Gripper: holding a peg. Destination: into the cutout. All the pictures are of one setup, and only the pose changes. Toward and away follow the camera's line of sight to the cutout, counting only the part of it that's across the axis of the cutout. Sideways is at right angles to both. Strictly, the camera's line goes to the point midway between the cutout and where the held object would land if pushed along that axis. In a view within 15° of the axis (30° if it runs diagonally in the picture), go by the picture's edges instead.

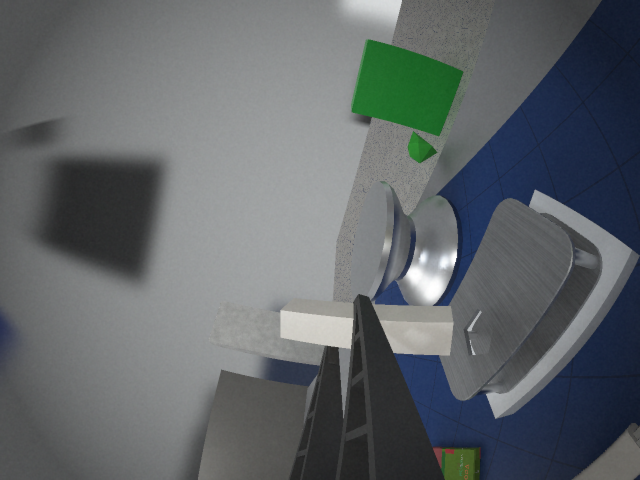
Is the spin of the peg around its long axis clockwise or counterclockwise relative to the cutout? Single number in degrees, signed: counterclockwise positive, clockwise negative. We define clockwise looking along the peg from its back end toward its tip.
-6
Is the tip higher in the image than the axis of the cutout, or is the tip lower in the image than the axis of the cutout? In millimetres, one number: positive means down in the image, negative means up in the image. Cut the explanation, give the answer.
0
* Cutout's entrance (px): (478, 333)
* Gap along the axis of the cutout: 15 mm

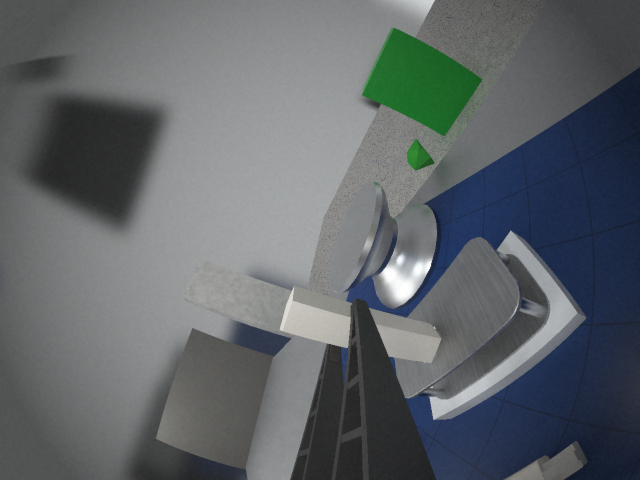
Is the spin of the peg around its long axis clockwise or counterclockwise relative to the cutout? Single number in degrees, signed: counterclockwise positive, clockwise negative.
0
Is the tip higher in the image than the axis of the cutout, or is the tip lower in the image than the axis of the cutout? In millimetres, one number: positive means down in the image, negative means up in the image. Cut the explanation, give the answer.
0
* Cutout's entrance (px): (428, 345)
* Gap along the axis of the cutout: 1 mm

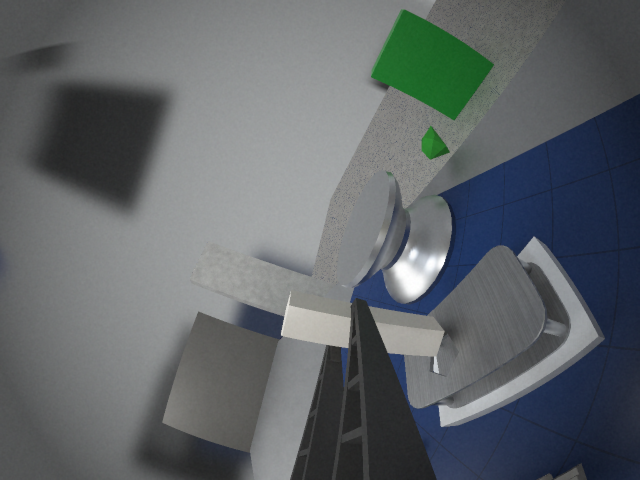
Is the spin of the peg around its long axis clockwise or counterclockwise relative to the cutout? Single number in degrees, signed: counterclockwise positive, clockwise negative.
+5
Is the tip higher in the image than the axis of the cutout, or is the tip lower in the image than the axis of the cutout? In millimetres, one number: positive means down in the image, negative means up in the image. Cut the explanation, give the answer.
-7
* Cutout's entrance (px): (442, 356)
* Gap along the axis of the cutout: 4 mm

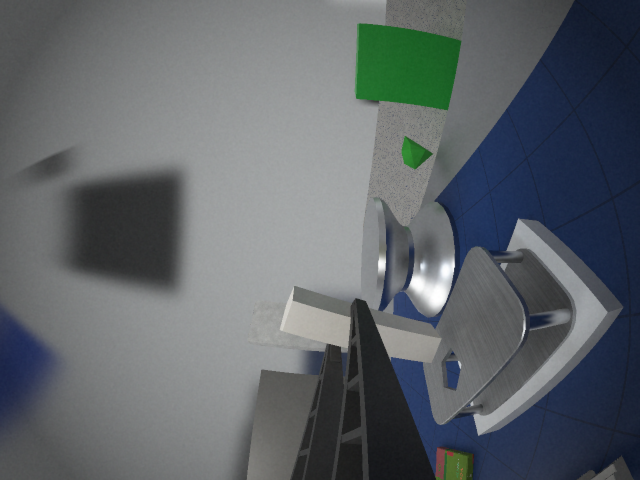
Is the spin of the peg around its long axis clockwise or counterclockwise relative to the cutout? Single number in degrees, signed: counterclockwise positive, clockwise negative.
-2
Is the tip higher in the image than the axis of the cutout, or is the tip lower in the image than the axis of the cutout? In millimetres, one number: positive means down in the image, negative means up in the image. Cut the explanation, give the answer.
-13
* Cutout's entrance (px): (450, 370)
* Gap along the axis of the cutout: 7 mm

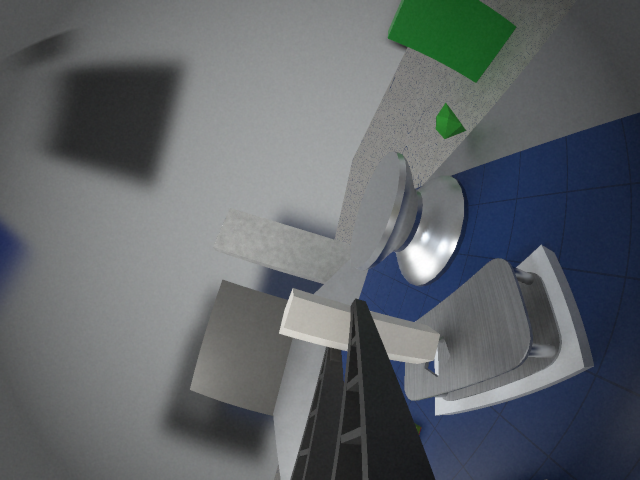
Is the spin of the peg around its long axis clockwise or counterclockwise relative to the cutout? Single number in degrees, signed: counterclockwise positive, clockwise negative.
+28
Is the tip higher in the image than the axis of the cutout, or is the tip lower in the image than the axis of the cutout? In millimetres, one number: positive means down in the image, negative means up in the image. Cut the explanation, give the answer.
-5
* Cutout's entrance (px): (436, 356)
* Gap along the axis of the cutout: 6 mm

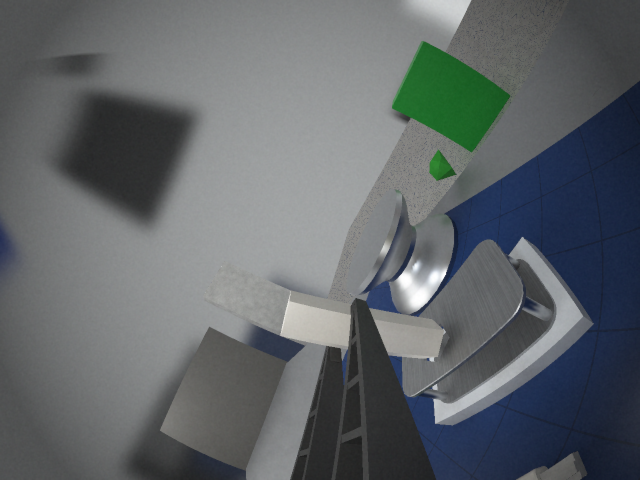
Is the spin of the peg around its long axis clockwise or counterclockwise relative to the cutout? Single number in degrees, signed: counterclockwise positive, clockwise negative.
+8
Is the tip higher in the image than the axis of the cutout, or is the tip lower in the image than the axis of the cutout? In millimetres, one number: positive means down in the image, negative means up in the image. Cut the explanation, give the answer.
-1
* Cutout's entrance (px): (435, 344)
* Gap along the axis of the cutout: 4 mm

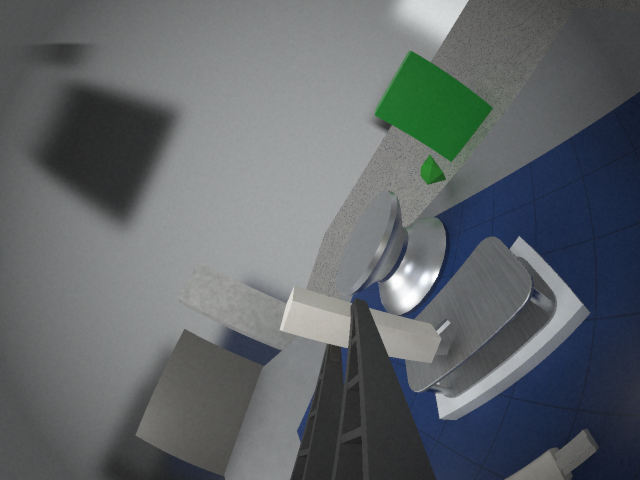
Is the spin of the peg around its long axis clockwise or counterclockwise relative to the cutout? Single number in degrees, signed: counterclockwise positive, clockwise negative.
-3
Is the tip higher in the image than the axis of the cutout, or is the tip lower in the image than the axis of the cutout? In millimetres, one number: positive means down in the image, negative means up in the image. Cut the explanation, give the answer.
+5
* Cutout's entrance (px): (441, 338)
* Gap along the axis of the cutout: 7 mm

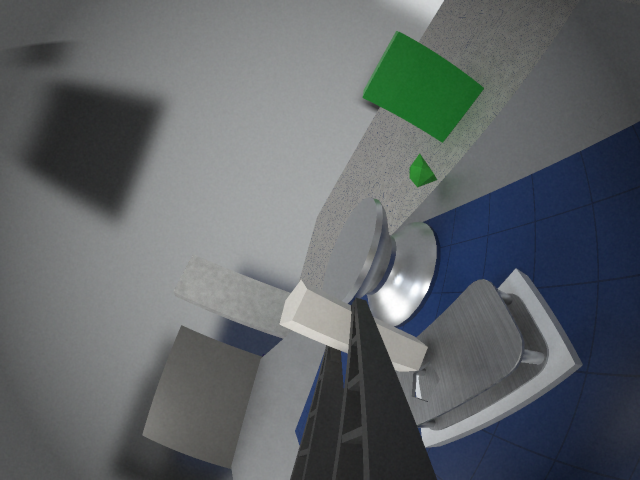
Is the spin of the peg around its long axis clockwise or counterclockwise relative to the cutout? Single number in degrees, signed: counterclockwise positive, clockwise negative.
+13
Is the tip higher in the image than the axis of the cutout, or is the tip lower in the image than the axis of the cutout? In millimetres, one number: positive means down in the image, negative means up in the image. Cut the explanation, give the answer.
-12
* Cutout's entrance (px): (424, 382)
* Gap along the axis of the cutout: 5 mm
